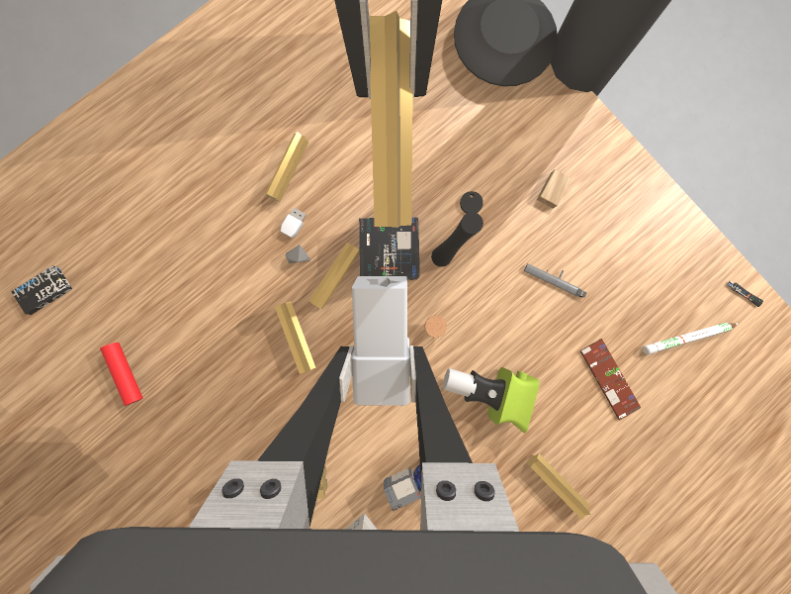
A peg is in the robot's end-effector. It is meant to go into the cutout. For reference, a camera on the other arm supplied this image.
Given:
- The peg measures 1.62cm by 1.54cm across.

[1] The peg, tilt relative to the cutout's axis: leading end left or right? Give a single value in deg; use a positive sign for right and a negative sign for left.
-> 0
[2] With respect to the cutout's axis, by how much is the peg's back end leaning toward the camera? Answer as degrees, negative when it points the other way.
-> +2
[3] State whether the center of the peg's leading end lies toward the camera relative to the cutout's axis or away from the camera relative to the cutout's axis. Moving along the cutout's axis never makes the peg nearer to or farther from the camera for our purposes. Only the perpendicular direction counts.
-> Toward
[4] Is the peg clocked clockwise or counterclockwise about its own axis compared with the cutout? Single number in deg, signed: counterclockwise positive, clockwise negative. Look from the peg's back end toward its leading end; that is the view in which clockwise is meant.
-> 0
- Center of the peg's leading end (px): (391,225)
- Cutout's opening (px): (380,281)
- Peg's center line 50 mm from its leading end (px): (389,88)
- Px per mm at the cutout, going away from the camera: 0.5
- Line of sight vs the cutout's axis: 76 degrees
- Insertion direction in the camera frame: [0.00, 0.96, 0.29]
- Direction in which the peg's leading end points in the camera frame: [0.01, 0.94, 0.33]
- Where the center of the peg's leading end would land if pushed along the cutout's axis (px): (391,284)
